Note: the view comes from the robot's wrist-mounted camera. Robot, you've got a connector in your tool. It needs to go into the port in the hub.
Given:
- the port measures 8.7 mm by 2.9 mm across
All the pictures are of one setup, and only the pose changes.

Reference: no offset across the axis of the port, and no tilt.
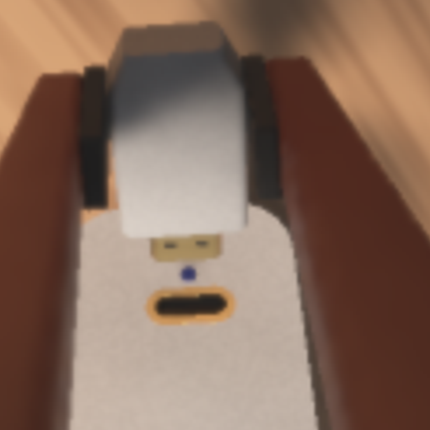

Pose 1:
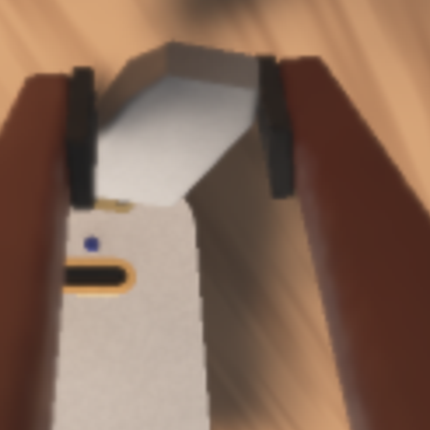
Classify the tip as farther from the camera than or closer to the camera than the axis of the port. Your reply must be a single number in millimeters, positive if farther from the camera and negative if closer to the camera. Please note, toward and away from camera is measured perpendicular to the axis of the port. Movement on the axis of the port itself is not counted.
2.6

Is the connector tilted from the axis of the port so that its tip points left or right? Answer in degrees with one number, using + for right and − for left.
-17

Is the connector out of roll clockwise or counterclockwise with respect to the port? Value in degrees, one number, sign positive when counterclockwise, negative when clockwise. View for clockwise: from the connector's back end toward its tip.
0
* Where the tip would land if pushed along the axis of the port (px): (94, 257)

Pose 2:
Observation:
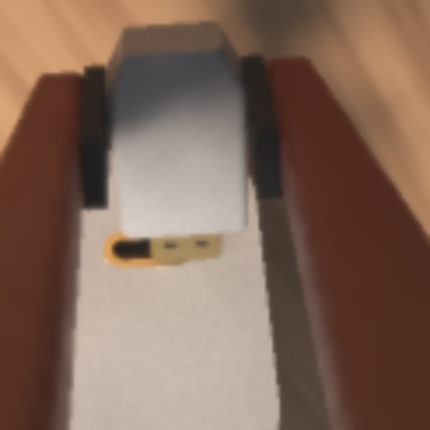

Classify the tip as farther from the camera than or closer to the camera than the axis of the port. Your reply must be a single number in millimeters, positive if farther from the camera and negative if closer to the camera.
-1.2

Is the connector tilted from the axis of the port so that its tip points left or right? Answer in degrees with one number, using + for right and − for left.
2

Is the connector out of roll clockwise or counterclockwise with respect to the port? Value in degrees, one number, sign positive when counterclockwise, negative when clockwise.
0
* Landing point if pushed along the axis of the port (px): (186, 256)

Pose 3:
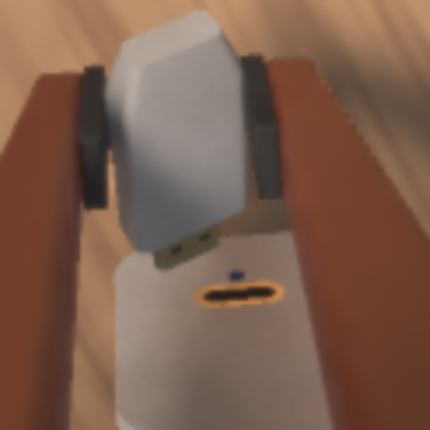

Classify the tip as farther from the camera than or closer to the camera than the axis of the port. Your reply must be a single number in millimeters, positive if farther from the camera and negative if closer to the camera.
-5.8

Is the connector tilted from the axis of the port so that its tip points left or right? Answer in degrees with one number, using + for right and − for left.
-1

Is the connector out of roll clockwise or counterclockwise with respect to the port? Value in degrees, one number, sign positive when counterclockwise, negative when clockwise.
24
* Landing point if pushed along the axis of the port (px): (192, 323)

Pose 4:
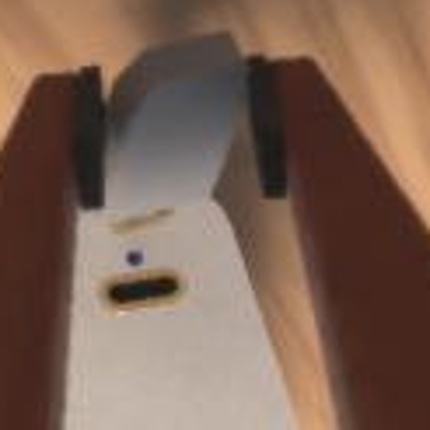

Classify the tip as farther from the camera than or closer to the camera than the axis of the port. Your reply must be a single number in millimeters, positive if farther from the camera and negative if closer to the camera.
3.3

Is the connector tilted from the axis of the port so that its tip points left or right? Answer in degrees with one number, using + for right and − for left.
-6

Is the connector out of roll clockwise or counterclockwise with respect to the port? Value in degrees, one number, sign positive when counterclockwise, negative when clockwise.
8
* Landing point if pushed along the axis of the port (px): (134, 265)

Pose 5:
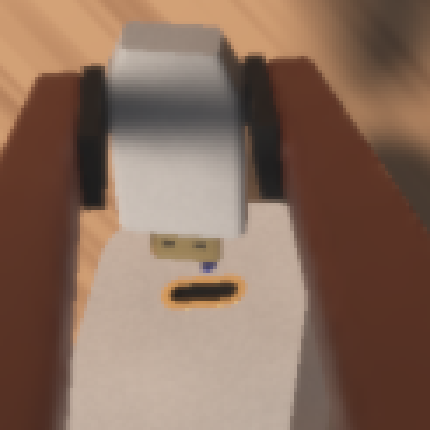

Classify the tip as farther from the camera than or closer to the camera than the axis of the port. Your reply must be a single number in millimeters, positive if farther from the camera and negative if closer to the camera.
-5.0

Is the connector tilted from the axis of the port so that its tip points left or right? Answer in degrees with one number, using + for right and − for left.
-10

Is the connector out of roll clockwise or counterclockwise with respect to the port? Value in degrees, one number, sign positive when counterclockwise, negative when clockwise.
2
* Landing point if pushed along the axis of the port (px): (212, 320)

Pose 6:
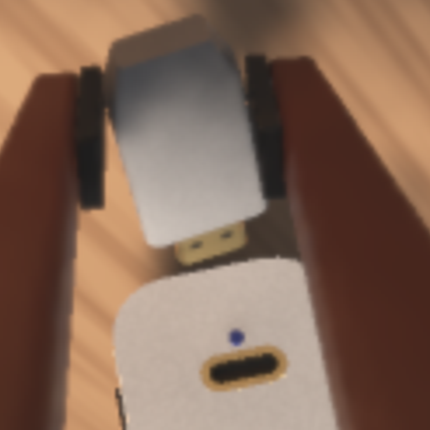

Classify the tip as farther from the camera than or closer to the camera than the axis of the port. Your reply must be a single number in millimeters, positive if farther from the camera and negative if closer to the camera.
3.5

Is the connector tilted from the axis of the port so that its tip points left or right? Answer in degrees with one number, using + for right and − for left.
4

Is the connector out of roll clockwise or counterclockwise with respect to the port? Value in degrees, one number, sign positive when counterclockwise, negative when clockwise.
5
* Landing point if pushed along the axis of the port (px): (225, 344)

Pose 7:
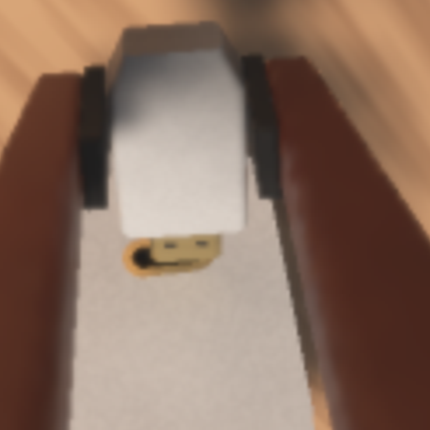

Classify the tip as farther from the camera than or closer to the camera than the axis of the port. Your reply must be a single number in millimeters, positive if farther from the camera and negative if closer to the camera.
-0.9

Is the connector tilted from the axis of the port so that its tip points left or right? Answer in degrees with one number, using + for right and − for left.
1

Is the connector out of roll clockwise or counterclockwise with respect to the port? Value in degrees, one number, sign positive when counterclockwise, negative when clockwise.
-4
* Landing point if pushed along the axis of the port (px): (187, 261)
